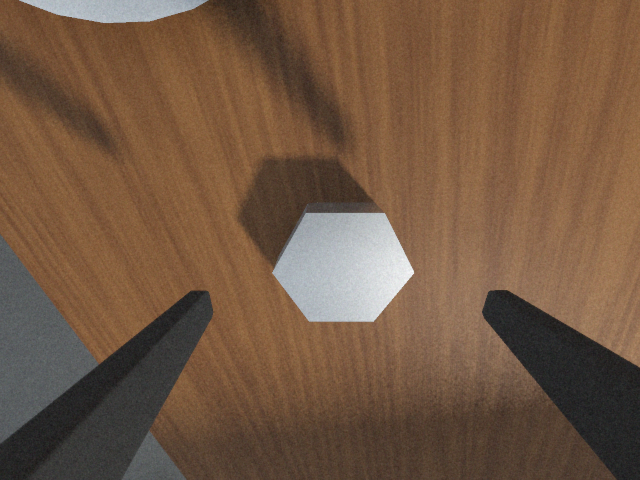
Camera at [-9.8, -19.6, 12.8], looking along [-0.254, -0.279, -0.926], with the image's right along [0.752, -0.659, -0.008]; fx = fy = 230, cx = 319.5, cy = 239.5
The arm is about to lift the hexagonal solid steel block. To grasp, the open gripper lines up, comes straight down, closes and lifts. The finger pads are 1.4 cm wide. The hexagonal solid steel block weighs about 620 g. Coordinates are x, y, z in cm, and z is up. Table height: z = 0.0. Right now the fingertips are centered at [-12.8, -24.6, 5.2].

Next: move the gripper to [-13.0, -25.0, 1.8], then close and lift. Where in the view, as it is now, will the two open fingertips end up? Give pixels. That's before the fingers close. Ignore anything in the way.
[242, 269] and [443, 269]

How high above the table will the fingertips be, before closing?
1.8 cm

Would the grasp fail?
No.
